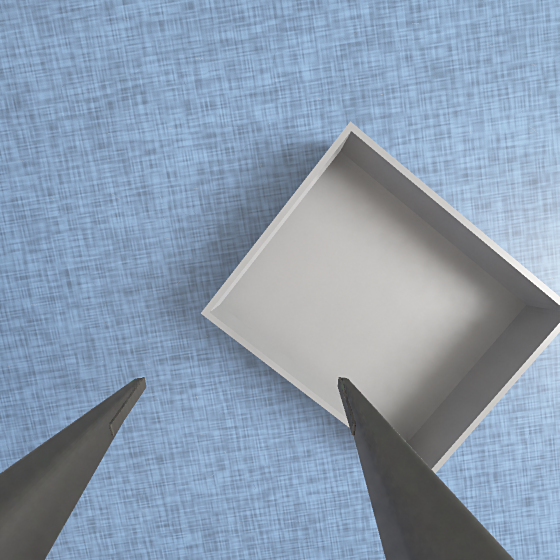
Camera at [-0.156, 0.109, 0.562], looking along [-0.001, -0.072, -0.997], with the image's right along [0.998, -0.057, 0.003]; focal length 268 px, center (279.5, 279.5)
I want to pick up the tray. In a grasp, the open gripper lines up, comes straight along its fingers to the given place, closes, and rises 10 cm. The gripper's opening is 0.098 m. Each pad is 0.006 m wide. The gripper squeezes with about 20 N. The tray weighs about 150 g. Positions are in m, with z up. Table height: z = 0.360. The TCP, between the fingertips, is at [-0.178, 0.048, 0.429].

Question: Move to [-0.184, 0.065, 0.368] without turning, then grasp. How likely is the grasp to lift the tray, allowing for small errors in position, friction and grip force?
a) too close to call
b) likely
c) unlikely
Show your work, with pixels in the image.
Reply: Open fingertips: [178, 322] and [311, 322]
Their height above the table: 0.008 m
Way in: clear.
The fingers overlap it by 0.027 m from their tips.
Width at the pads: 0.024 m
Once gripped, the pads press on it head-on.
Weight: about 150 g
Center of mass: [376, 306]
The pads can hold that.
Answer: b

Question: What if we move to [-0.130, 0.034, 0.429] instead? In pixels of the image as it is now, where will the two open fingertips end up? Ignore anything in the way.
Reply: [242, 403] and [432, 403]

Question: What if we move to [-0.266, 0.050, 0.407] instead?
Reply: [17, 370] and [183, 370]

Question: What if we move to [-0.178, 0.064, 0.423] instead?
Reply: [149, 348] and [334, 348]

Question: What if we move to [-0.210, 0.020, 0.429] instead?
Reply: [89, 438] and [279, 437]

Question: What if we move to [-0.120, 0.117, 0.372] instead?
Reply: [259, 246] and [398, 246]

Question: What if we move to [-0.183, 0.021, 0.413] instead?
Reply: [157, 415] and [326, 415]

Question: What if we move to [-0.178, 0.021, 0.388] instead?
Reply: [180, 392] and [326, 392]

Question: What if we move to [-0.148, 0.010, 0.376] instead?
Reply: [229, 397] and [365, 397]
